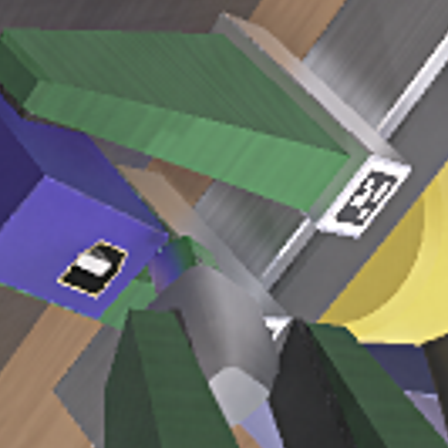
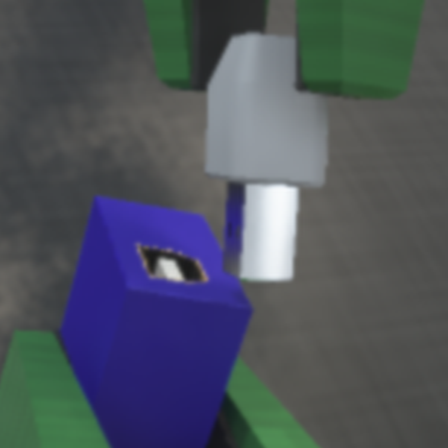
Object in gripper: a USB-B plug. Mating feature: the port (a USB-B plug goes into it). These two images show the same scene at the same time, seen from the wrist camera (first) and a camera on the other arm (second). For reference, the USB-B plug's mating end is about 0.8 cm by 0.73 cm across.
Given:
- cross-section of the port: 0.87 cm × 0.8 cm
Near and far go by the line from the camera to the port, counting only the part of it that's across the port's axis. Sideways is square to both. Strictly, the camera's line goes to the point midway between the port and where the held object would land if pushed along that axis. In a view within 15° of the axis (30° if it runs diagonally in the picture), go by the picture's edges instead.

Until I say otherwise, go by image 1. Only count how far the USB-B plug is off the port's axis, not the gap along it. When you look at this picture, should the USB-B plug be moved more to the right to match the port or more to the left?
left

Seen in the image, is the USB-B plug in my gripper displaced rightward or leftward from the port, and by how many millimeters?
Rightward, 11 mm

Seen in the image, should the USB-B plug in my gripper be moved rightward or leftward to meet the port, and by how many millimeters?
Leftward, 11 mm

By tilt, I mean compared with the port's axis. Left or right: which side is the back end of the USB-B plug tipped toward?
Left

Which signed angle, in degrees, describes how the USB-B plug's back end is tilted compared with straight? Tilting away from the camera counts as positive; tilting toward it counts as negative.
-17°
